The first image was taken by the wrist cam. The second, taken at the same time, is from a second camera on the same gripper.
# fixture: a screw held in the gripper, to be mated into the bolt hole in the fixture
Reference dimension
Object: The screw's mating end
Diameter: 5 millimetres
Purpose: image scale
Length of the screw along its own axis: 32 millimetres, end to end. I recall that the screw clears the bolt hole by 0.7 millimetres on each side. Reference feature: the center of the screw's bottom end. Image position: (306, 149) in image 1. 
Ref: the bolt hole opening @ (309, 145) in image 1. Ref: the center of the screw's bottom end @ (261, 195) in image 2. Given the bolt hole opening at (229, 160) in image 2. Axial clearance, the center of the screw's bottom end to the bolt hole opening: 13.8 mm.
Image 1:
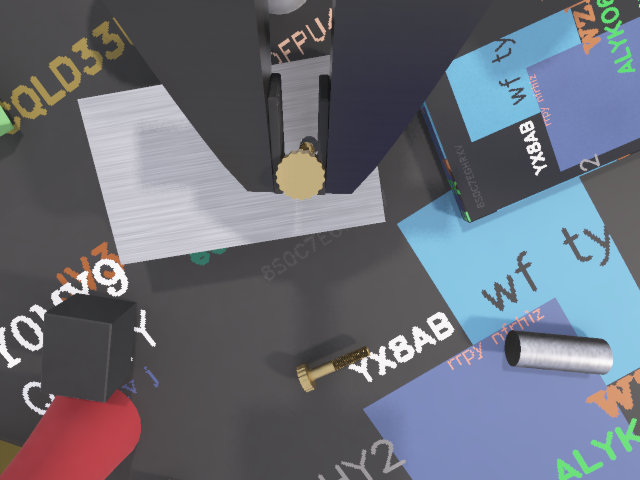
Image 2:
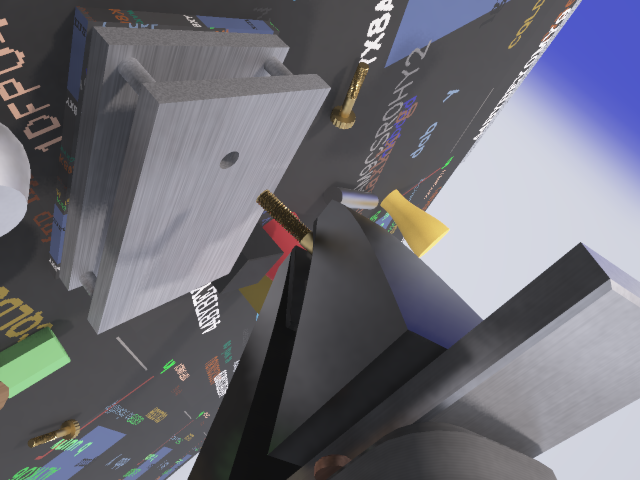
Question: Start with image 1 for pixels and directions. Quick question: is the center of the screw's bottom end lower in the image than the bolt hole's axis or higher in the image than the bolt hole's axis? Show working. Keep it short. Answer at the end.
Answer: Tip at (306, 149), bolt hole at (309, 145)
Gap along the axis ≈ 13.8 mm
Pushed straight in, it lands at (307, 149)
Its miss has a component of 3.3 px down in the image
Scale that way ≈ 3.01 px/mm
Offset = 3.3 / 3.01 = 1.1 mm
Answer: lower
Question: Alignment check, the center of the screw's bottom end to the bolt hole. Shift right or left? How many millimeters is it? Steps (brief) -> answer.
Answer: Tip at (306, 149), bolt hole at (309, 145)
Gap along the axis ≈ 13.8 mm
Pushed straight in, it lands at (307, 149)
Its miss has a component of 1.1 px left
Scale that way ≈ 2.96 px/mm
Offset = 1.1 / 2.96 = 0.4 mm
Answer: right, 0.4 mm
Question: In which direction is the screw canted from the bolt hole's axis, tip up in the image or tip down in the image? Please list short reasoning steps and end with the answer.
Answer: Tip at (306, 149)
30 mm back along its center line: (300, 174)
If it were straight, that would be at (302, 152)
The difference has a component of 22.8 px down in the image
At about 4.14 px/mm, that's 22.8 / 4.14 = 5.5 mm
Its tail end leans asin(5.5 / 30) = 11° that way, so its tip points up in the image
Answer: up
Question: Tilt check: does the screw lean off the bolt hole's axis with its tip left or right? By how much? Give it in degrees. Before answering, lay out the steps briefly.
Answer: Tip at (306, 149)
30 mm back along its center line: (300, 174)
If it were straight, that would be at (302, 152)
The difference has a component of 2.4 px left
At about 4.09 px/mm, that's 2.4 / 4.09 = 0.6 mm
Its tail end leans asin(0.6 / 30) = 1° that way, so its tip points right
Answer: right, 1°
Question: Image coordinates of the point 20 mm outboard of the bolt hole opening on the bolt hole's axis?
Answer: (307, 146)
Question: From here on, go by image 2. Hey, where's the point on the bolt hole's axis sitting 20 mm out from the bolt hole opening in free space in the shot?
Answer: (274, 211)
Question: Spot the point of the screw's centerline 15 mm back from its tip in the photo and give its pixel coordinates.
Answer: (301, 233)
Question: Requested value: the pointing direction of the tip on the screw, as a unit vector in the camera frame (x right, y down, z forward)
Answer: [-0.72, -0.68, 0.10]
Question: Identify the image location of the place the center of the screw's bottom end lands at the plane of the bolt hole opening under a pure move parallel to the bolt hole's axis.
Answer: (231, 161)
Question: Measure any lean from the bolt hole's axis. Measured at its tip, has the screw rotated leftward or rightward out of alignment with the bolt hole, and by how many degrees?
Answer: Leftward, 5°
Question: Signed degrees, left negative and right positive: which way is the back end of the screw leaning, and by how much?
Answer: +5°
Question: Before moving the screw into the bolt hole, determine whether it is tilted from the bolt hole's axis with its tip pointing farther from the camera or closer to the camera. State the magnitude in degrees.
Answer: closer, 9°
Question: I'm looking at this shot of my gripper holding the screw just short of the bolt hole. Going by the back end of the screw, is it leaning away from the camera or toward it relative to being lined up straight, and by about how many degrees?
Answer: Away from the camera, 9°
